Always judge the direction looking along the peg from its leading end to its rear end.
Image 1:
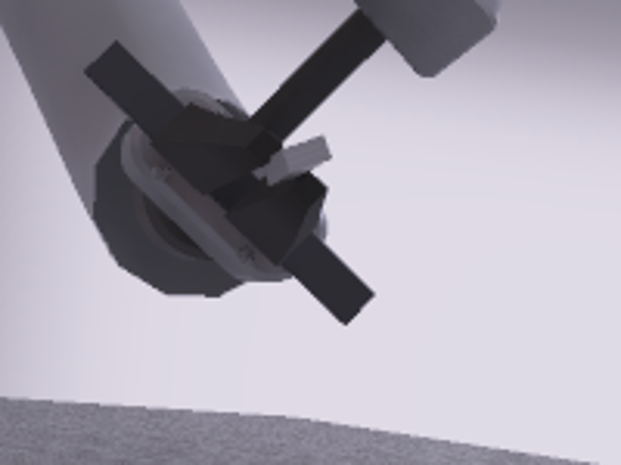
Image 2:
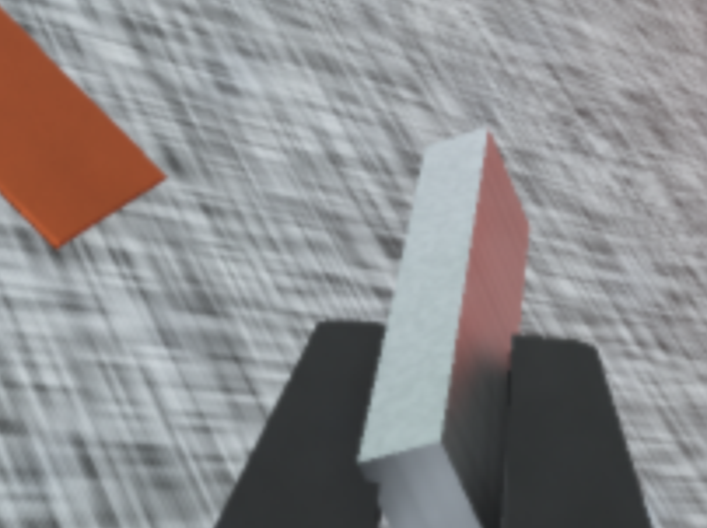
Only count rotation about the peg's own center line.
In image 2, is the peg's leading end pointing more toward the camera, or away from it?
Away

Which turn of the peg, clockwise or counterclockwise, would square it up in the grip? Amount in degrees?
Counterclockwise, 25°

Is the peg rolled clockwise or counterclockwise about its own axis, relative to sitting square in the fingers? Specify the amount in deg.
Clockwise, 25°
